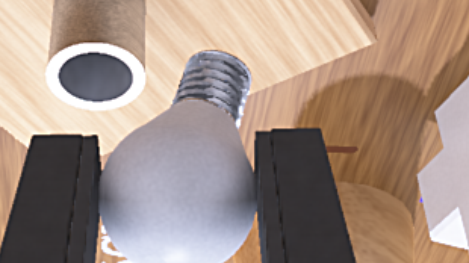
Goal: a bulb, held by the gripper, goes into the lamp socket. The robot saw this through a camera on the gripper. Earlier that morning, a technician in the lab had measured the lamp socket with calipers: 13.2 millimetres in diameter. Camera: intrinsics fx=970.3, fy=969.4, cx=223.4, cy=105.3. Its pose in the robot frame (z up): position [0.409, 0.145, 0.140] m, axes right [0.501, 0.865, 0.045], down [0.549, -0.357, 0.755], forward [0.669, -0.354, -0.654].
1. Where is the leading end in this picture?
[219, 72]

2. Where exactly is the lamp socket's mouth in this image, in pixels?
[95, 77]

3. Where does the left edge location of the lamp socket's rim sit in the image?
[57, 77]

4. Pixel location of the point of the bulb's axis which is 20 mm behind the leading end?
[189, 162]

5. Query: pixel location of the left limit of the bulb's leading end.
[187, 65]

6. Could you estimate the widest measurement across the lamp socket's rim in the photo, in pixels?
76

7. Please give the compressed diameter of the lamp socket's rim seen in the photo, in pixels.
51

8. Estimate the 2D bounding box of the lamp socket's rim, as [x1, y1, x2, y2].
[57, 51, 133, 102]

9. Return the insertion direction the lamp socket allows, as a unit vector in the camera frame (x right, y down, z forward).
[-0.04, -0.76, 0.65]

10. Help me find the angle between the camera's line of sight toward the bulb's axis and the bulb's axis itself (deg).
49

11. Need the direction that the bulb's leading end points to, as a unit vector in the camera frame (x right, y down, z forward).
[0.24, -0.74, 0.63]

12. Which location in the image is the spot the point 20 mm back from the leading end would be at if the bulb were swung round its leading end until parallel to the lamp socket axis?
[224, 164]

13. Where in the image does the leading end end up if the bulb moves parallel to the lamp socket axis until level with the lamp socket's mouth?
[219, 65]

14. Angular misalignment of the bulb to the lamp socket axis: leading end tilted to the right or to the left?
right

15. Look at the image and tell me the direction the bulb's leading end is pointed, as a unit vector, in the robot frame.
[0.13, 0.25, -0.96]

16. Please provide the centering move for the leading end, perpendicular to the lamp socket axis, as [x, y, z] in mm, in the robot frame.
[-8.9, -19.7, 0.0]

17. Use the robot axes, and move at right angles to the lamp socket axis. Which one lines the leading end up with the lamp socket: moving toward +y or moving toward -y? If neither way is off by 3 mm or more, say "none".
-y

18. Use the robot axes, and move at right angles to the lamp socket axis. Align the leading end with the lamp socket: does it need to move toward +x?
no

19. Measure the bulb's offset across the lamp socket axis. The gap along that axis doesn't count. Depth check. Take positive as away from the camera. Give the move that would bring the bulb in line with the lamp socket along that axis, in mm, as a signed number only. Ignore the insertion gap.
+3.3

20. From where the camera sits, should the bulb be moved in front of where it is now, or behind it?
behind
